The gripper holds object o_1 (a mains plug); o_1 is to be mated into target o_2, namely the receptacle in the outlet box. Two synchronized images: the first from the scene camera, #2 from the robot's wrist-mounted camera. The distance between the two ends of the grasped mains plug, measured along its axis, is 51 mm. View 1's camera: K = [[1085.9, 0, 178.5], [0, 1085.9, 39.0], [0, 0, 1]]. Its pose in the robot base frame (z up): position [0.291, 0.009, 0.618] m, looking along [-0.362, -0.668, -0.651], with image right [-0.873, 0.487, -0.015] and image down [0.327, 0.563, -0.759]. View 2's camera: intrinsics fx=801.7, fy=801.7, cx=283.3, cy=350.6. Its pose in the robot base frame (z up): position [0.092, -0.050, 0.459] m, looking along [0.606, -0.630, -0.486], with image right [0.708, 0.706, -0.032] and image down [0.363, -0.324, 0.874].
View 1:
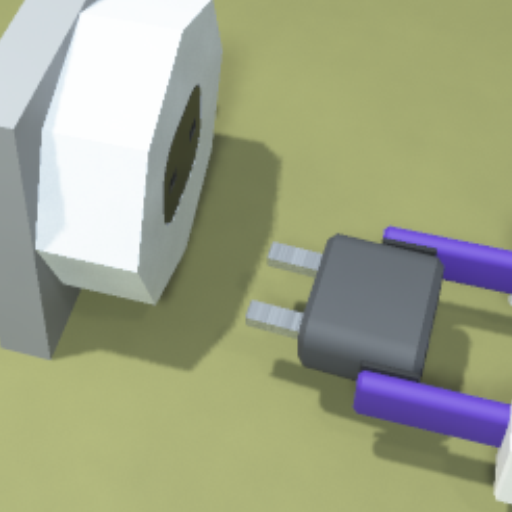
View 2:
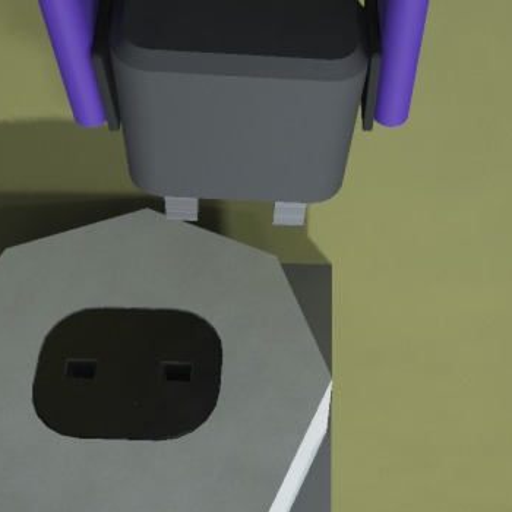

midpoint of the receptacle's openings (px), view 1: (183, 153)
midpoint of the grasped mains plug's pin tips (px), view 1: (259, 282)
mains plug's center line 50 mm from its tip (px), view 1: (428, 326)
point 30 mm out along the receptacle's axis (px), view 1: (279, 172)
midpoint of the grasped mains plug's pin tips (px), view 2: (235, 216)
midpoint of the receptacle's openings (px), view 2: (128, 370)
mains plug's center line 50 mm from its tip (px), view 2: (241, 22)
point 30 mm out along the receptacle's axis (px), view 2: (102, 299)
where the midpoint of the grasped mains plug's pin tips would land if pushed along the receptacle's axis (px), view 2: (242, 294)
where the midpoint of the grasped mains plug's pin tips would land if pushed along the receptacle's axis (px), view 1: (161, 260)

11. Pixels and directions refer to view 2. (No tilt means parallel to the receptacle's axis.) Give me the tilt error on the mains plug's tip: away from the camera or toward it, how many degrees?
Away from the camera, 3°

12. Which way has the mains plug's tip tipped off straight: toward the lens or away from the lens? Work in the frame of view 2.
Away from the lens, by 3°.

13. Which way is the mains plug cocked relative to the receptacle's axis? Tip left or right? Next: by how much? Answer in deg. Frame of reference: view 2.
left, 4°

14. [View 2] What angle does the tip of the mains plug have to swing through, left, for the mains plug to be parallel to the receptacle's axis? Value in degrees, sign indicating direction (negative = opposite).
-4

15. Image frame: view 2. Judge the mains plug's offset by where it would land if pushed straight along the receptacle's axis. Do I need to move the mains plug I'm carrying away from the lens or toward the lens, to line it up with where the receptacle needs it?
I need to move it toward the lens.

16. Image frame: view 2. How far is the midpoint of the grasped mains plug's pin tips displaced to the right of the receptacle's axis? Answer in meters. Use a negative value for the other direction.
0.0297

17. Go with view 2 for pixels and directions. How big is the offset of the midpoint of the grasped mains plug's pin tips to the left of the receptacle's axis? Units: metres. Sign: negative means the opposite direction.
-0.0297
